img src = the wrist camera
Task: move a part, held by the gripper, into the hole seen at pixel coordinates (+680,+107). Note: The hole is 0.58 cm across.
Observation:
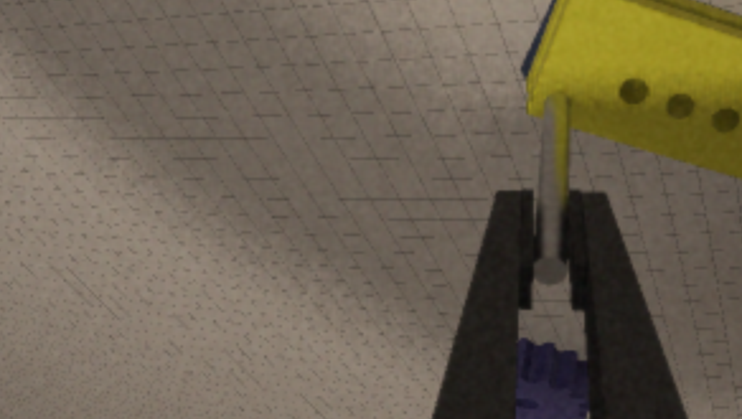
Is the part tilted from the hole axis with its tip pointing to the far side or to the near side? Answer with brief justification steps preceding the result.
Tip at [557, 104]
50 mm back along its center line: [550, 252]
If it were straight, that would be at [564, 238]
The difference has a component of 12.2 px to the far side
At about 5.31 px/mm, that's 12.2 / 5.31 = 2.3 mm
Its back end leans asin(2.3 / 50) = 3° that way, so its tip points to the near side
=> near side
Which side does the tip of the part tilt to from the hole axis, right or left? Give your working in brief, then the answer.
Tip at [557, 104]
50 mm back along its center line: [550, 252]
If it were straight, that would be at [564, 238]
The difference has a component of 16.8 px left
At about 6.38 px/mm, that's 16.8 / 6.38 = 2.6 mm
Its back end leans asin(2.6 / 50) = 3° that way, so its tip points right
=> right
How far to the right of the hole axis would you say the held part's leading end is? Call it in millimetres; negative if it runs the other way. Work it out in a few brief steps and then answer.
Tip at [557, 104], hole at [680, 107]
Gap along the axis ≈ 1.4 mm
Pushed straight in, it lands at [557, 101]
Its miss has a component of 120.4 px left
Scale that way ≈ 4.88 px/mm
Offset = 120.4 / 4.88 = 24.7 mm
=> -24.7
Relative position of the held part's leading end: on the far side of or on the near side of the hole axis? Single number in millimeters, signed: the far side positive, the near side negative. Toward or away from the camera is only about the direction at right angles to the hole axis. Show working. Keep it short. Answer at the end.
Tip at [557, 104], hole at [680, 107]
Gap along the axis ≈ 1.4 mm
Pushed straight in, it lands at [557, 101]
Its miss has a component of 29.4 px to the near side
Scale that way ≈ 4.4 px/mm
Offset = 29.4 / 4.4 = 6.7 mm
=> -6.7
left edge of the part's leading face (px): [544, 106]
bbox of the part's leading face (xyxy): [543, 92, 571, 116]
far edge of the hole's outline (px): [682, 119]
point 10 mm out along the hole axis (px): [687, 128]
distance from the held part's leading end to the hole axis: 25.6 mm
